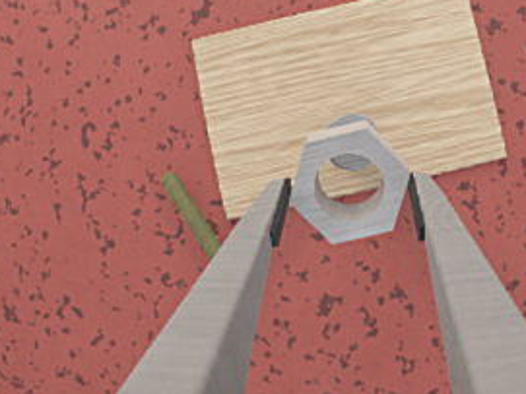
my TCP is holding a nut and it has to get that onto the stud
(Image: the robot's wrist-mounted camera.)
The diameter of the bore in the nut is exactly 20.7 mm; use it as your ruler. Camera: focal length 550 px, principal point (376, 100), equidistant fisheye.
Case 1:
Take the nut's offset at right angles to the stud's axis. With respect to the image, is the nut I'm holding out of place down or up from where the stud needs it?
down
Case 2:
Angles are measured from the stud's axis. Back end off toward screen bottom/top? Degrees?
Toward screen bottom, 11°
